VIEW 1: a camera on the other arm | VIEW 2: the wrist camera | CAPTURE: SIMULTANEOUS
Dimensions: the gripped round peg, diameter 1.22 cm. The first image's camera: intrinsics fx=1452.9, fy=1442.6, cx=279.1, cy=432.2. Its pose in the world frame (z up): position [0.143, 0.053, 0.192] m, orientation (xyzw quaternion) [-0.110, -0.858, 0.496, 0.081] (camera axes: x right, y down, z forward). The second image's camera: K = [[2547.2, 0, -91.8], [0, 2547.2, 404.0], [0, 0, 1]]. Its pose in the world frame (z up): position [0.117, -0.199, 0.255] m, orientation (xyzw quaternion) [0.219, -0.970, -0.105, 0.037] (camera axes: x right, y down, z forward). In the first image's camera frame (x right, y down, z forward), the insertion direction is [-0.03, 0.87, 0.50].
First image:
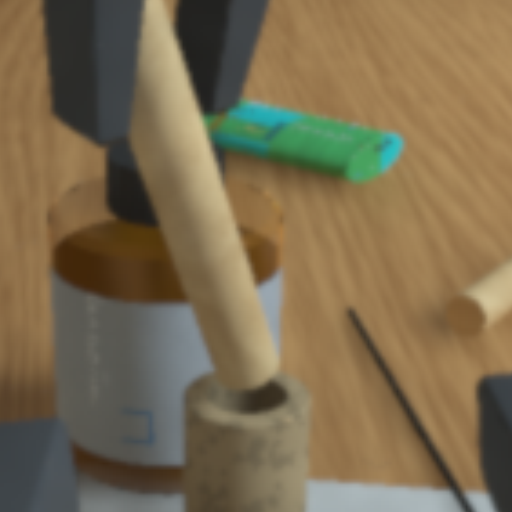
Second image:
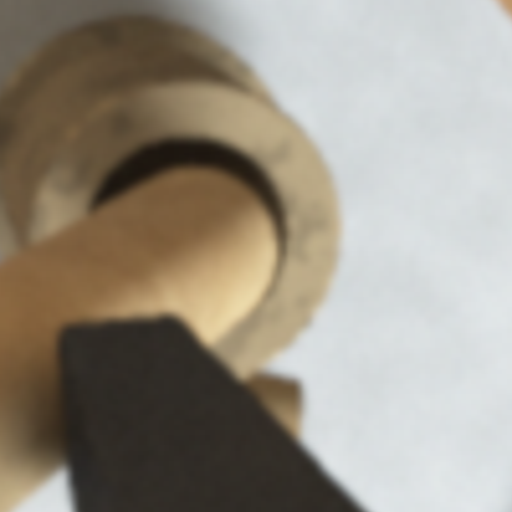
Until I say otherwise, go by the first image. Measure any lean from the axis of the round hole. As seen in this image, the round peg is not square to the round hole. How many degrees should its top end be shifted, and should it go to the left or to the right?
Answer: 15.4 degrees, to the right
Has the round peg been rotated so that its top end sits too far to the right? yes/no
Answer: no
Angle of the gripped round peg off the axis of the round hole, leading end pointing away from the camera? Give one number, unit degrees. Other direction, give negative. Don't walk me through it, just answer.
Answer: 14.0
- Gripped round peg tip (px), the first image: (247, 368)
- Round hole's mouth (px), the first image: (247, 394)
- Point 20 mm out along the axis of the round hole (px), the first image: (249, 298)
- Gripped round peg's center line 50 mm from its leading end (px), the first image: (171, 147)
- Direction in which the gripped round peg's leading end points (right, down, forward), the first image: [0.24, 0.70, 0.67]
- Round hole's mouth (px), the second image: (186, 237)
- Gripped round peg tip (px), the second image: (195, 248)
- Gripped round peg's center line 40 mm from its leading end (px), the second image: (45, 351)
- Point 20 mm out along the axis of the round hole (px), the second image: (224, 281)
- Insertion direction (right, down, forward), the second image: [-0.03, -0.22, 0.98]
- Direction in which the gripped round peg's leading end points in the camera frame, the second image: [0.33, -0.21, 0.92]
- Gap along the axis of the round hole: 5.7 mm
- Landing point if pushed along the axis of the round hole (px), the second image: (185, 237)
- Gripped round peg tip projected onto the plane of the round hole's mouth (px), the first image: (247, 394)
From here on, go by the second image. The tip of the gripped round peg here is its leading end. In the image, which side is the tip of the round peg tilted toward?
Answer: Right
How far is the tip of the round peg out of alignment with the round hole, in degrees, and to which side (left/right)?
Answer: 20.7 degrees, right
